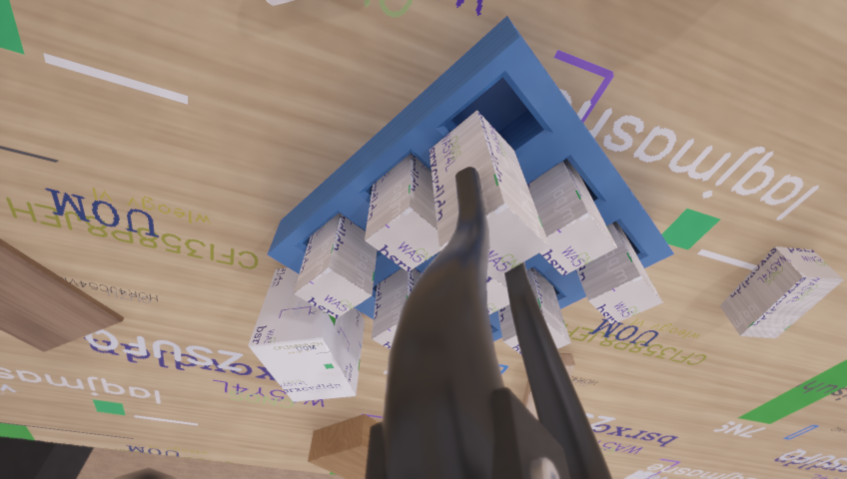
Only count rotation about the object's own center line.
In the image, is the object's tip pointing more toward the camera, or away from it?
away

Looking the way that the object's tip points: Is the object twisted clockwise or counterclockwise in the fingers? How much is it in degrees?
counterclockwise, 12°

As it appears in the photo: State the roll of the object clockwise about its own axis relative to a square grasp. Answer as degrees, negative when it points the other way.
-12
